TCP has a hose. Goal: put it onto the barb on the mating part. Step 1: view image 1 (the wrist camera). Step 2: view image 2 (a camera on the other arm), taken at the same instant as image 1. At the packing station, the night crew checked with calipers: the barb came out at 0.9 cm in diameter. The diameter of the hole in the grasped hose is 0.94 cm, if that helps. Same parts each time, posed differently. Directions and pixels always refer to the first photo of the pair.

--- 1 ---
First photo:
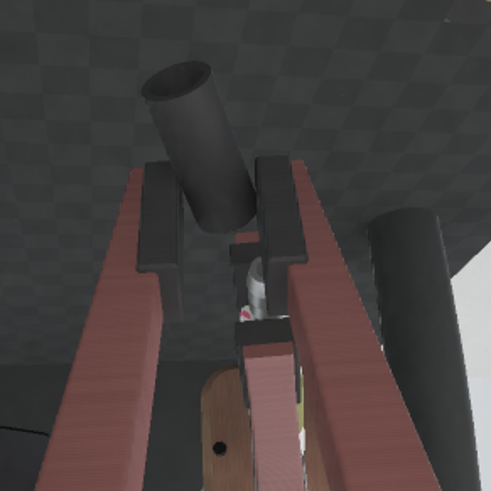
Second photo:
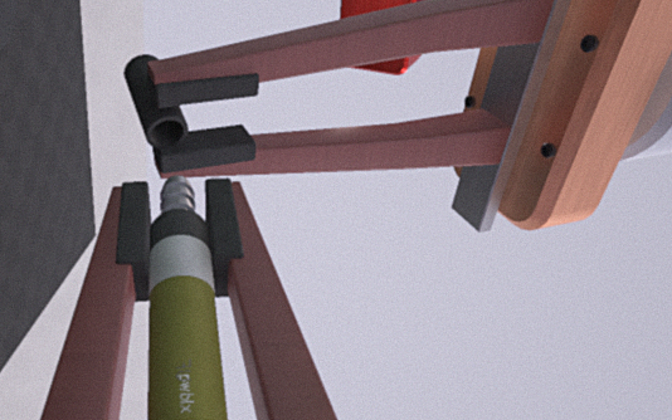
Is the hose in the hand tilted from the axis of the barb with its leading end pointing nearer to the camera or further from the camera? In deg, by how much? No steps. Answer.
14° nearer
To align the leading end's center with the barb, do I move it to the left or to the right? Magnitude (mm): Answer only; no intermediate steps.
6.3 mm right
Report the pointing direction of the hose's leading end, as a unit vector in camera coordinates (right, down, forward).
[0.28, 0.75, 0.60]

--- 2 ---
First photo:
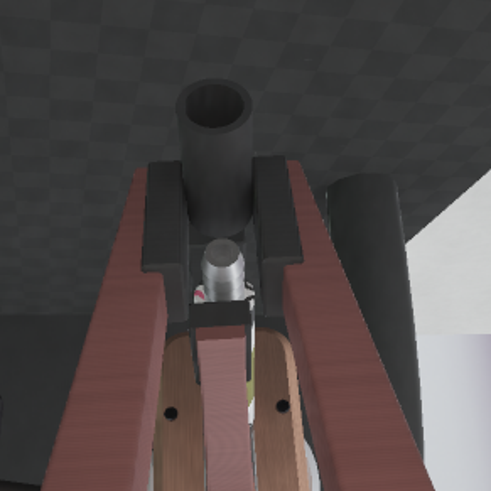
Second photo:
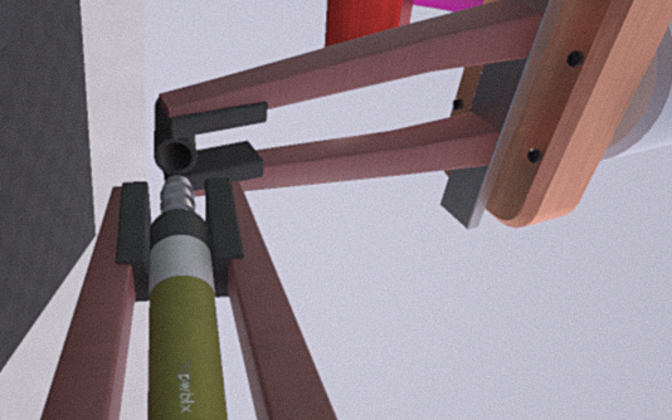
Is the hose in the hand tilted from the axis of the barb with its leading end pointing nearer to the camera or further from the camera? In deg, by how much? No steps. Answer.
0°
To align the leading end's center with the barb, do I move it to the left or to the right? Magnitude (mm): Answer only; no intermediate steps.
0.0 mm
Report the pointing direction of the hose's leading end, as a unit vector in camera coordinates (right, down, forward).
[-0.01, 0.57, 0.82]

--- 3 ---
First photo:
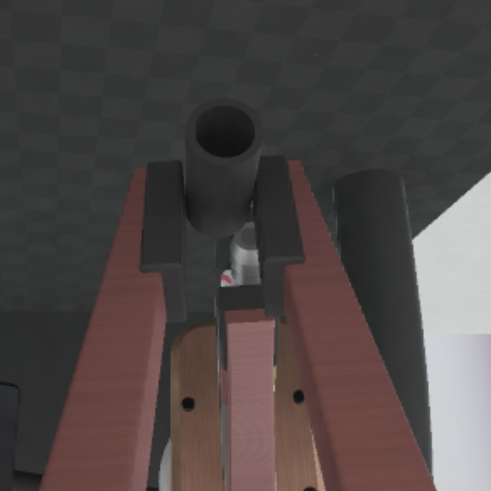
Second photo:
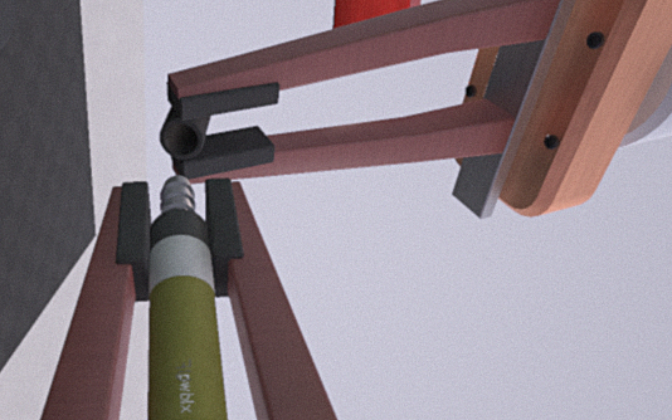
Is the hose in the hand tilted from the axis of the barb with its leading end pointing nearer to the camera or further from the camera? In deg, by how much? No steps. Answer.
11° further
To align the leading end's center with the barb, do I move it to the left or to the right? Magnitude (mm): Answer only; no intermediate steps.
6.5 mm right
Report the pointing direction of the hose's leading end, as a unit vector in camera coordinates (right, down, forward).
[-0.09, 0.41, 0.91]

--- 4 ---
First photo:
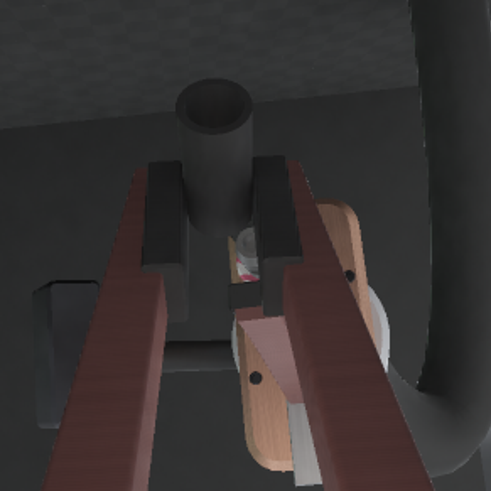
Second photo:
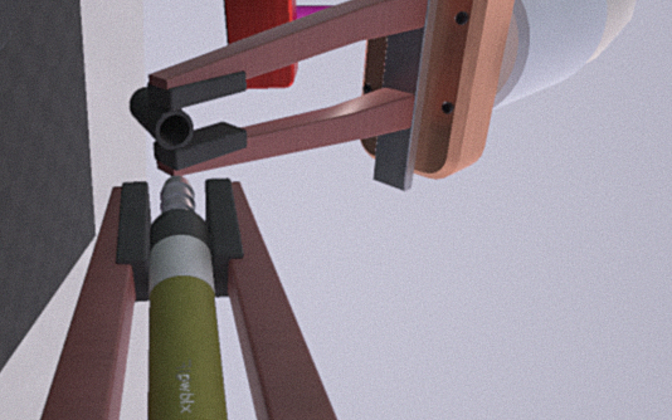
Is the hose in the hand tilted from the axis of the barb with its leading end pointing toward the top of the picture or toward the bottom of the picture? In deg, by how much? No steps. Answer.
19° down
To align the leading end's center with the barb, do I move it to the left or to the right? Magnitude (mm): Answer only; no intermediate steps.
2.1 mm right
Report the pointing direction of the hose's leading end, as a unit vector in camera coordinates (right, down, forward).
[-0.01, 0.57, 0.82]

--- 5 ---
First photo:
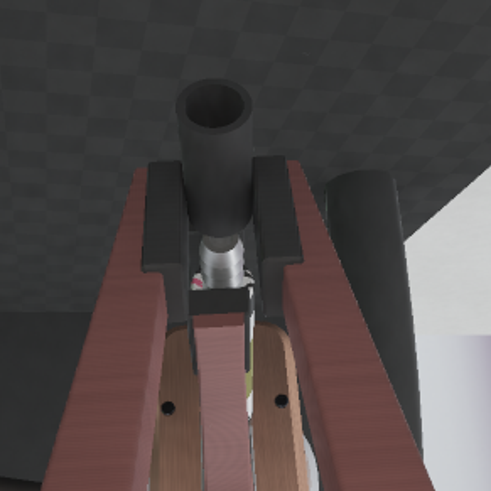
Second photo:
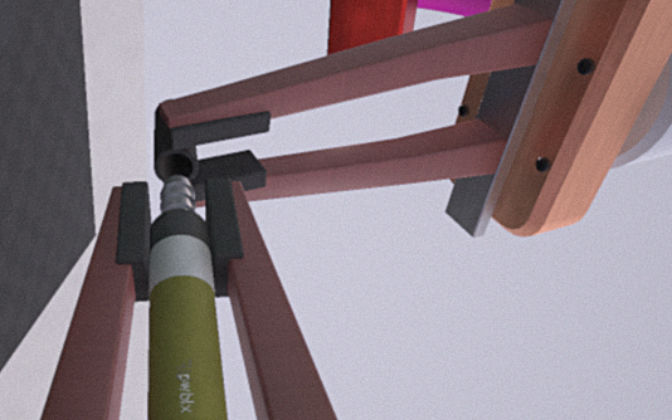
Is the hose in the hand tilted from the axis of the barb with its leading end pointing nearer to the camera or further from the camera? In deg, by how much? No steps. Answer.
0°
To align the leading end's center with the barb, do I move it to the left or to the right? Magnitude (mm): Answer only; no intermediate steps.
0.1 mm left
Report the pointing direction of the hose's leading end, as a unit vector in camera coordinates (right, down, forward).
[-0.01, 0.57, 0.82]

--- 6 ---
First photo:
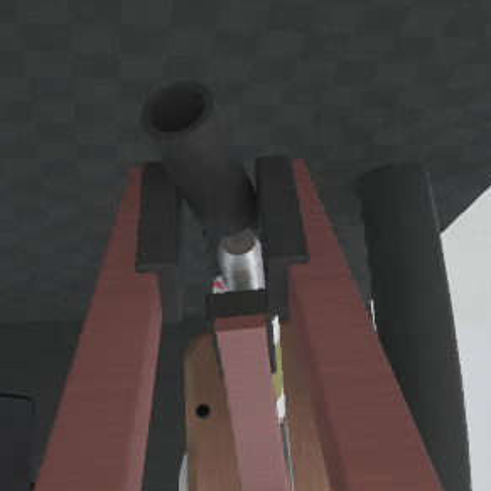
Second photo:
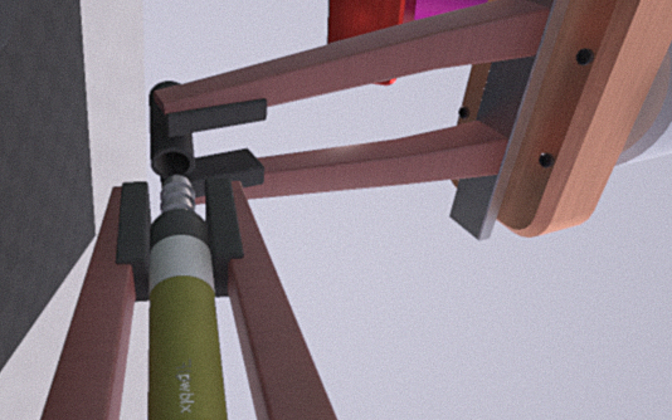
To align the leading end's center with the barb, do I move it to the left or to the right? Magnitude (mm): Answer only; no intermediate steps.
1.0 mm right
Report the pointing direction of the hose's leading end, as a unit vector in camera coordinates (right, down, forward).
[0.26, 0.55, 0.79]
